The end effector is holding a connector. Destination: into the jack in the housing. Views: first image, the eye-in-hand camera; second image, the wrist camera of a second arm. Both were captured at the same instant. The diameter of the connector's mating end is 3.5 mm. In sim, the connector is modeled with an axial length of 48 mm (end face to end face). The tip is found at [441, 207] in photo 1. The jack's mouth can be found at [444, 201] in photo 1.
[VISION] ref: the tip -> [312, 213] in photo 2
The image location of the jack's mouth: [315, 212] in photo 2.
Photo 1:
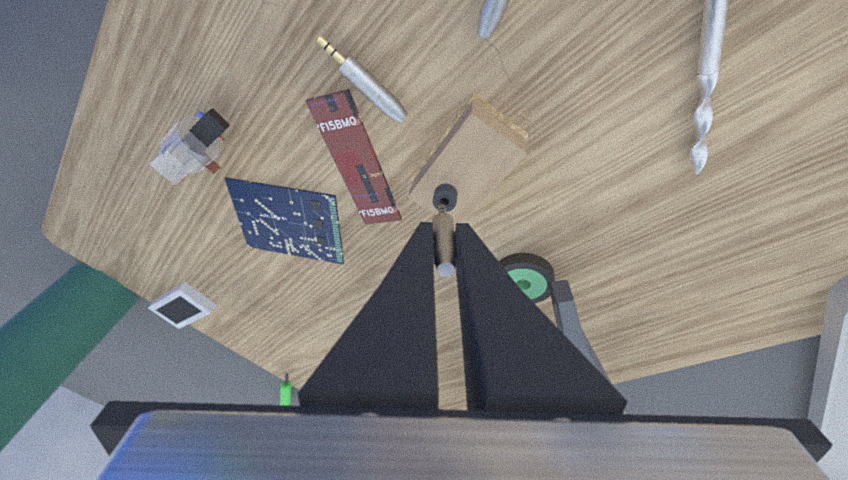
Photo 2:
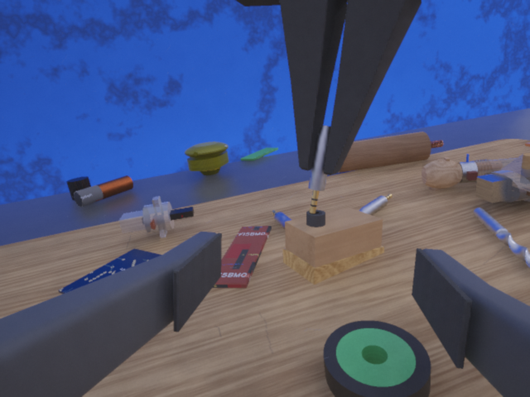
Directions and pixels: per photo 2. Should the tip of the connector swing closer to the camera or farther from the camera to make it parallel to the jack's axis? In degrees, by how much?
farther, 3°
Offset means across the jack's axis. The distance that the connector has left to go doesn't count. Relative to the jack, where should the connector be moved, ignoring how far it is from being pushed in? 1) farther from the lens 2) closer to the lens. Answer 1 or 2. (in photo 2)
1
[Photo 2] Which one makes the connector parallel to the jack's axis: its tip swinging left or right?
right
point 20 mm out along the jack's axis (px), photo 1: [439, 227]
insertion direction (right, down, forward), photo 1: [0.14, -0.59, 0.79]
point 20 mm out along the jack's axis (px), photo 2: [315, 177]
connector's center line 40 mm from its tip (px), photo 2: [324, 141]
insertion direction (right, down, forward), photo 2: [0.04, 0.96, 0.26]
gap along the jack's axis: 0 mm
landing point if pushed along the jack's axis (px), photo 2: [312, 213]
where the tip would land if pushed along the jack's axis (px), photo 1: [441, 206]
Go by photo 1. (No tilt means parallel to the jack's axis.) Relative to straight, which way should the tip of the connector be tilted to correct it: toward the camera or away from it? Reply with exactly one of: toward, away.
toward
